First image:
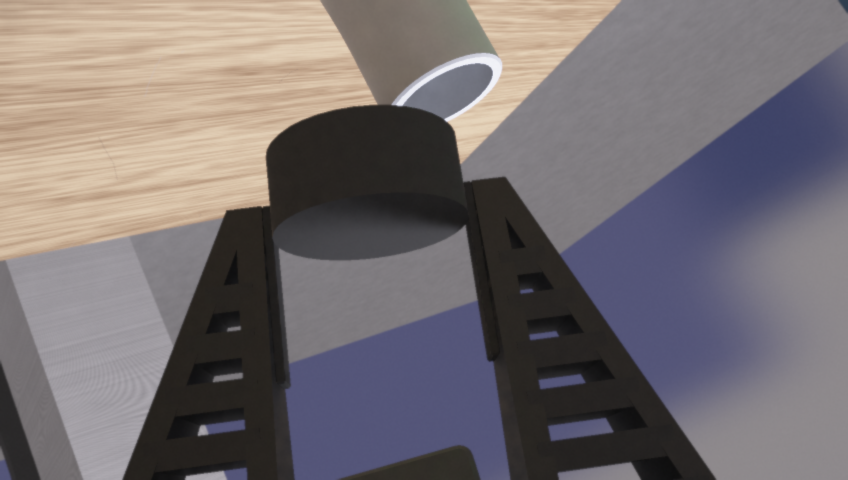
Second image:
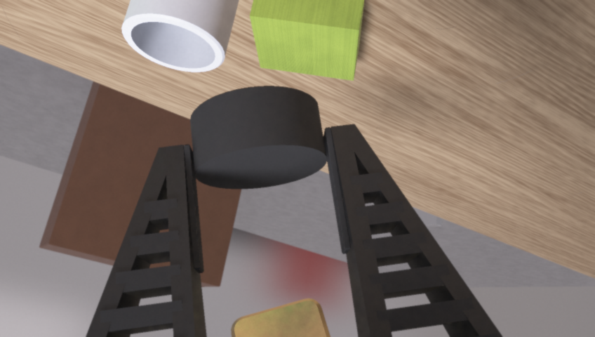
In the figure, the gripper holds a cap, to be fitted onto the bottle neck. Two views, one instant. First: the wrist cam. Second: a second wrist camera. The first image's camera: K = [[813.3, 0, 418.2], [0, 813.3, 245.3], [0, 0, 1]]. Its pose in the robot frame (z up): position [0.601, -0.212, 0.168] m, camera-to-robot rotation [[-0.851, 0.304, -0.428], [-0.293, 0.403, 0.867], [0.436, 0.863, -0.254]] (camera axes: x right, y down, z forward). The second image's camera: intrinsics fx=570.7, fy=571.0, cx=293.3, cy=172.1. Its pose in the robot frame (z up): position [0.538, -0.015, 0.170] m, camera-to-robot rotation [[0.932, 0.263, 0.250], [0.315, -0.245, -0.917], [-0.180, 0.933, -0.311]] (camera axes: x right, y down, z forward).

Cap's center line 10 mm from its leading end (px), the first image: (370, 218)
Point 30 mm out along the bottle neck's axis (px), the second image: (130, 197)
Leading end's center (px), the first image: (361, 149)

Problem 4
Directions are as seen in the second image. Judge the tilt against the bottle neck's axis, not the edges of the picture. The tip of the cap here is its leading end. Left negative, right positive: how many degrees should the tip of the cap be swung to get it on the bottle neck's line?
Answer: 18°

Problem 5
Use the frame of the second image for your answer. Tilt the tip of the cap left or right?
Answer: Right
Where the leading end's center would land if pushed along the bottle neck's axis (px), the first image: (341, 109)

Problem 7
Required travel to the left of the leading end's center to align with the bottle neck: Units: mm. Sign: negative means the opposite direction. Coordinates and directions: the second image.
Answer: 18.3

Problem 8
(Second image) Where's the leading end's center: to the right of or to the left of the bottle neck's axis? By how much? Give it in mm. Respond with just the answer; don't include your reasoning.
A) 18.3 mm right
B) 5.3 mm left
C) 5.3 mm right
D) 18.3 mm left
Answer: A
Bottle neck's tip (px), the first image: (445, 96)

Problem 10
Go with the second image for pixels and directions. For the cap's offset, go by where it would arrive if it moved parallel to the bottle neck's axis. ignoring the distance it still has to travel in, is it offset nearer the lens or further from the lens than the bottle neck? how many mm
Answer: further from the lens, 6.0 mm

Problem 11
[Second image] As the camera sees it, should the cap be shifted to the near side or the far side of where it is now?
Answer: the near side
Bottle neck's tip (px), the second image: (173, 46)
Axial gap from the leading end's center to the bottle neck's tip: 6.6 mm
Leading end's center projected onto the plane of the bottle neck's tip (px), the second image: (261, 85)
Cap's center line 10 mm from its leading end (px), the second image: (260, 161)
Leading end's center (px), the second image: (254, 114)
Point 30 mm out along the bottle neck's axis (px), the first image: (539, 268)

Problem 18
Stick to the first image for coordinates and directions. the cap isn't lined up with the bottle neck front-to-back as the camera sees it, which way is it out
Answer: forward, toward the camera

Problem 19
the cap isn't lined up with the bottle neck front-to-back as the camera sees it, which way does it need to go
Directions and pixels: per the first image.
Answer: back, away from the camera
